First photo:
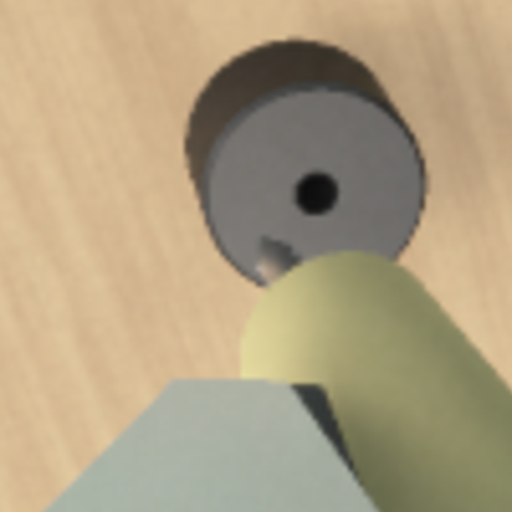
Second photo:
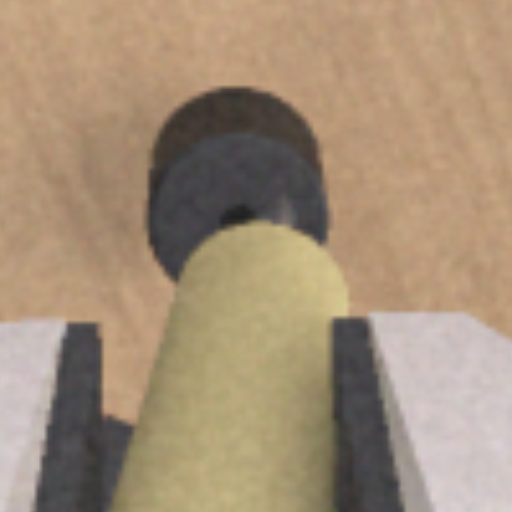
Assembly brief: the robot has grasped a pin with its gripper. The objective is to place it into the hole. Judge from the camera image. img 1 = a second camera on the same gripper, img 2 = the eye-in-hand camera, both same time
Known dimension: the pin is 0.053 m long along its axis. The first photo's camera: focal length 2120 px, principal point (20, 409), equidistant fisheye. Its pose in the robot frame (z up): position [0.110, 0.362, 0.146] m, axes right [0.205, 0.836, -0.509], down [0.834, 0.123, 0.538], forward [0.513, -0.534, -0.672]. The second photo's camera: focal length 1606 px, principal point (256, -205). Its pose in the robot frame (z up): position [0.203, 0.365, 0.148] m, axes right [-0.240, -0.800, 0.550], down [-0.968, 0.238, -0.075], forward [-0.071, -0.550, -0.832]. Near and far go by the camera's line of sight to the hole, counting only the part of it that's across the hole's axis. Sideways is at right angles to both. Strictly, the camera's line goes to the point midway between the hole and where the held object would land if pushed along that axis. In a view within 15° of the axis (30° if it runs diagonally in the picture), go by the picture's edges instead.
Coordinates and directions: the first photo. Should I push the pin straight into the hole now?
Not yet. Swing the pin's tail end 6.4° to the left and 3.4° toward the viewer, pivoting on its tip. Move the pin 3.9 mm to the right and 0.8 mm toward the viewer. Then slide it straight in.
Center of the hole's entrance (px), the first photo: (316, 193)
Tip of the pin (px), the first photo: (262, 239)
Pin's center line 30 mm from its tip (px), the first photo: (429, 474)
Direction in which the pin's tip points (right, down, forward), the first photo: [-0.15, -0.42, 0.89]
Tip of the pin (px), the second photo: (282, 197)
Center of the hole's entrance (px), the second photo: (238, 222)
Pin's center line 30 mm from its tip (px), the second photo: (238, 433)
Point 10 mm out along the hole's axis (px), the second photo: (241, 289)
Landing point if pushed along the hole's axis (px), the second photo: (282, 190)
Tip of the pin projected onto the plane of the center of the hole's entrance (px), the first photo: (259, 232)
